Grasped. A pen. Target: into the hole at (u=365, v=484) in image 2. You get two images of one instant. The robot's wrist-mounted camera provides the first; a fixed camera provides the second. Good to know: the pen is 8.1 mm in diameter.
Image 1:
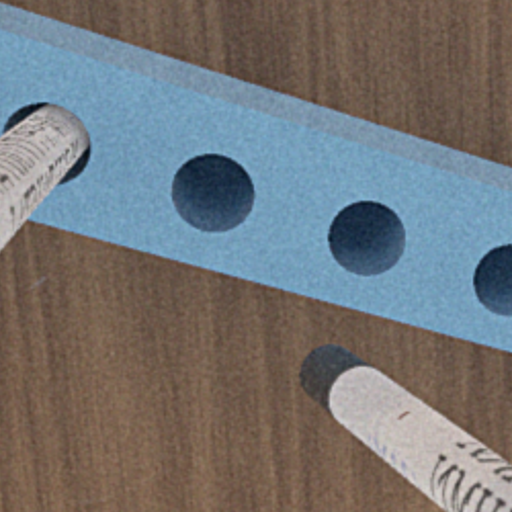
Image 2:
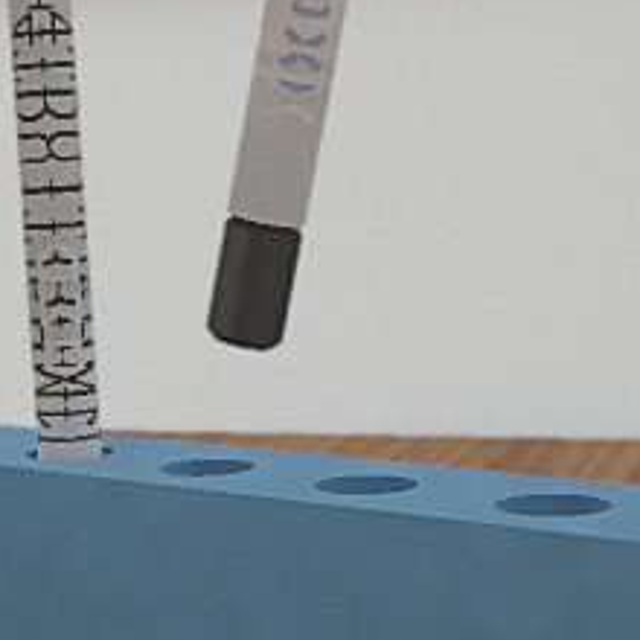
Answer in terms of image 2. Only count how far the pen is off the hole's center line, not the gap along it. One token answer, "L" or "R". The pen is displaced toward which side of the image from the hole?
L
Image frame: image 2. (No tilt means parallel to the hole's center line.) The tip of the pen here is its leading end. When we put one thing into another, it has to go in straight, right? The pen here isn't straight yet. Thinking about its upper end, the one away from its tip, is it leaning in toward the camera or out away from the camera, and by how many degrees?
In toward the camera, 5 degrees.
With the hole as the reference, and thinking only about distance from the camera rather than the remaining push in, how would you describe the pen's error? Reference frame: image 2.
Closer to the camera than the target
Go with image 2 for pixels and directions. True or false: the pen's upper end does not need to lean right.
true
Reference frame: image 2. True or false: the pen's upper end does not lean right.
false
